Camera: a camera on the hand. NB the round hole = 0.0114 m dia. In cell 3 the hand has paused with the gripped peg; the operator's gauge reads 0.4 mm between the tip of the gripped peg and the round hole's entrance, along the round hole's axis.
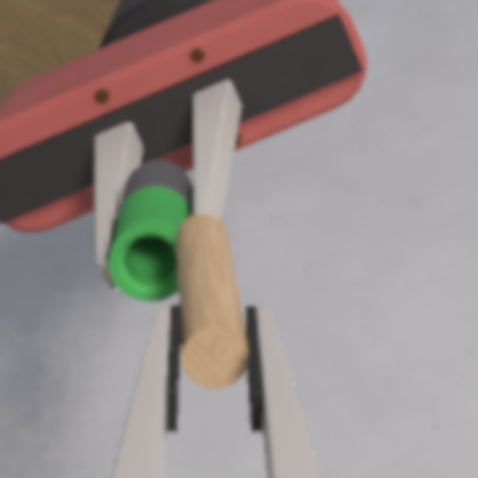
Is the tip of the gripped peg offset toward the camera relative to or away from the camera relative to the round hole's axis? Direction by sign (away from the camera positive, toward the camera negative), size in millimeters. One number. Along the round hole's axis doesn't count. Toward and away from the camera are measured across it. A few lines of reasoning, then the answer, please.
Leading end at (202,238), round hole at (150,263)
Gap along the axis ≈ 0.4 mm
Pushed straight in, it lands at (202,237)
Its miss has a component of 28.6 px toward the camera
Scale that way ≈ 4.44 px/mm
Offset = 28.6 / 4.44 = 6.4 mm
Final answer: -6.4
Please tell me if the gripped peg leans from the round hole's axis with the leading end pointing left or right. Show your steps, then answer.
Leading end at (202,238)
30 mm back along its center line: (209,306)
If it were straight, that would be at (202,306)
The difference has a component of 7.6 px right
At about 5.48 px/mm, that's 7.6 / 5.48 = 1.4 mm
Its tail end leans asin(1.4 / 30) = 3° that way, so its leading end points left
Final answer: left
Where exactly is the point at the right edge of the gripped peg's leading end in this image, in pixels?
(228,239)
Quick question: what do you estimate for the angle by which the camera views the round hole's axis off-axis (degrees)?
25°
